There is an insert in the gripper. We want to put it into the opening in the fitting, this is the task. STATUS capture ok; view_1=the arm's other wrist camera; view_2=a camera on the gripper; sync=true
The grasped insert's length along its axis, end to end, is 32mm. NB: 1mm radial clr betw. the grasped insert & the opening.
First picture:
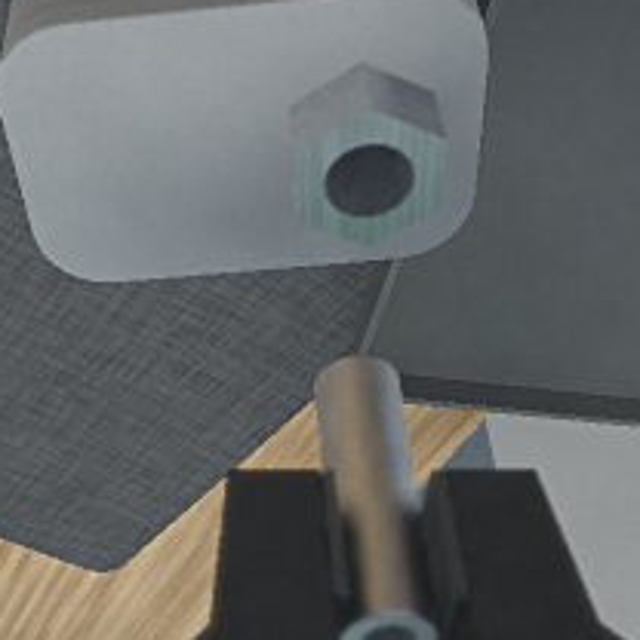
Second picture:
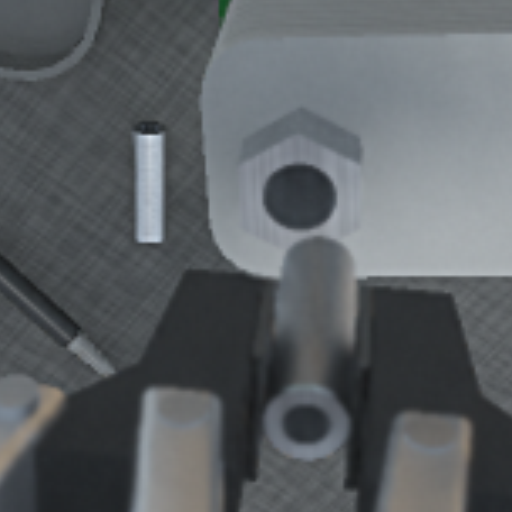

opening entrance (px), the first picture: [369, 181]
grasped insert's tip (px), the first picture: [356, 385]
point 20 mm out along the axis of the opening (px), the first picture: [387, 292]
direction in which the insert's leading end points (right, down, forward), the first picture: [0.00, -0.77, 0.64]
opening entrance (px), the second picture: [299, 197]
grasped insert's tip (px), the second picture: [318, 268]
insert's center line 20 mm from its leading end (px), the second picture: [311, 359]
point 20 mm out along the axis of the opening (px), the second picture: [290, 265]
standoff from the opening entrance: 29 mm
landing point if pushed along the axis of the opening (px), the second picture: [327, 168]
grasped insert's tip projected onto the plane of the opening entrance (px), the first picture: [334, 215]

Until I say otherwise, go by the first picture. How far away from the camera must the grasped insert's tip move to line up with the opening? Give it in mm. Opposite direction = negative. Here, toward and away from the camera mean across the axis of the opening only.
-4

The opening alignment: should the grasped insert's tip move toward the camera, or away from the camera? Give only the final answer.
toward

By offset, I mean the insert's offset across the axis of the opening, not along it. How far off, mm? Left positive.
5 mm

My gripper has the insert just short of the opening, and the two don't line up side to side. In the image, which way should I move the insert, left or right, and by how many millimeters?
Right, 5 mm
